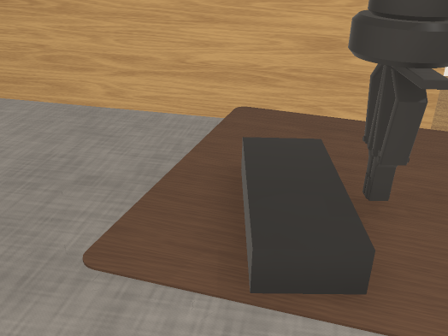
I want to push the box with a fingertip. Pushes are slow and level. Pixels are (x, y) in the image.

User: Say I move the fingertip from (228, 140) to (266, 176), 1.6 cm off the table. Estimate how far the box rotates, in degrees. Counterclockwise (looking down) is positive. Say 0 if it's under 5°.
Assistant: 0
